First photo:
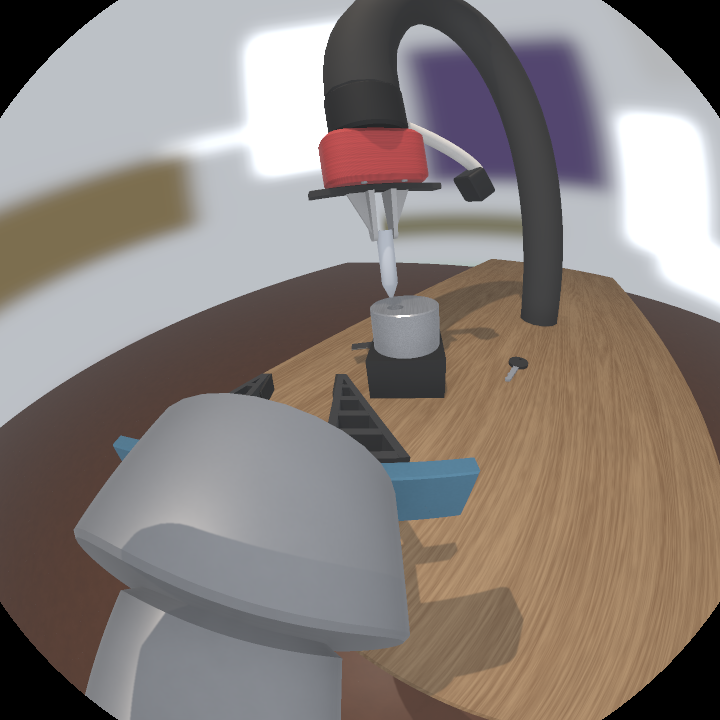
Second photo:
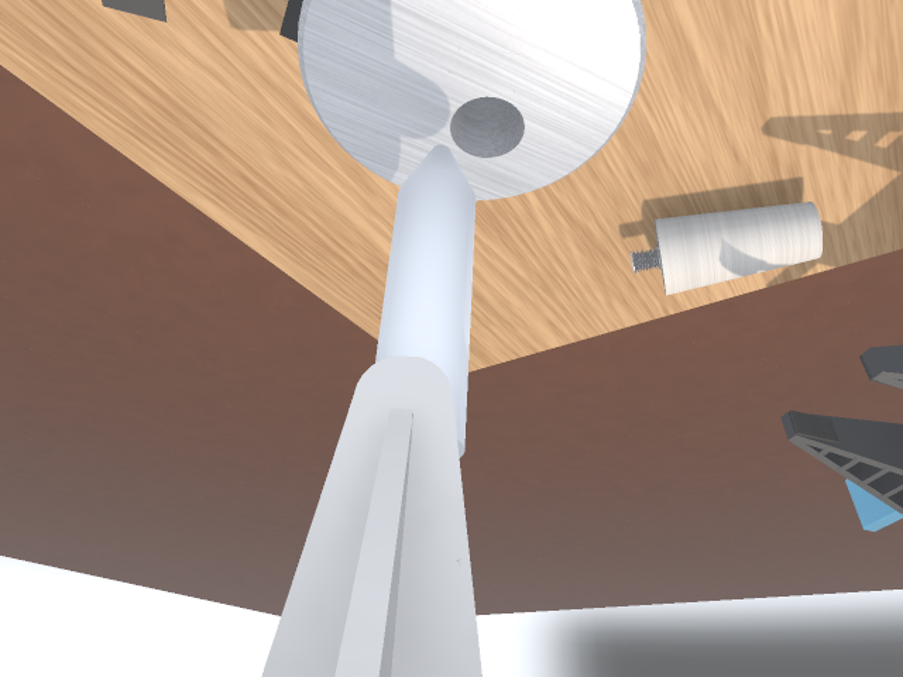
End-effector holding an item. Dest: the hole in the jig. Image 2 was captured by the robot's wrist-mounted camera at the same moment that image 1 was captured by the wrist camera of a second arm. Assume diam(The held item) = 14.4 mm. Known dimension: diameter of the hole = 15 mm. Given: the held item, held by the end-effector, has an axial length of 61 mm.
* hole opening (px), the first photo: [395, 307]
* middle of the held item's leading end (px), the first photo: [391, 297]
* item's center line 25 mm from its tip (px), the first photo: [388, 270]
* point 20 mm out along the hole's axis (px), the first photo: [393, 285]
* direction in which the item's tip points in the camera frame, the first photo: [0.13, 0.88, 0.46]
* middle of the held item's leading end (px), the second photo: [441, 151]
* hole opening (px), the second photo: [487, 128]
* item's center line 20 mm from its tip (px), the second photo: [434, 229]
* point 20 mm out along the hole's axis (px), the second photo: [485, 201]
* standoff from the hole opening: 7.5 mm
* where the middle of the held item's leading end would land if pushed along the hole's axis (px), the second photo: [443, 126]
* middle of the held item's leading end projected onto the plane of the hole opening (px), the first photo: [392, 304]
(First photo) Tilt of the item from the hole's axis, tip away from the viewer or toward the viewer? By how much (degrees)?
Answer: 0°
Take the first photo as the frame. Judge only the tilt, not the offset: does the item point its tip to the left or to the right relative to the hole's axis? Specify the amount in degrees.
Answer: 1° right
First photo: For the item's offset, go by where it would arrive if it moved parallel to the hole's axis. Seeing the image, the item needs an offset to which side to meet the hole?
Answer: The right
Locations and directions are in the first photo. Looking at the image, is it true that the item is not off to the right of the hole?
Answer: Yes
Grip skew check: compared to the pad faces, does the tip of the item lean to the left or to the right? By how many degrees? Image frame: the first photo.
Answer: 0°
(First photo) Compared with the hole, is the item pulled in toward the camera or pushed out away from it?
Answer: Pushed out
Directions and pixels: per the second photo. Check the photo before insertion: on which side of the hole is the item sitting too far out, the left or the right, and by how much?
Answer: The left, 8.9 mm
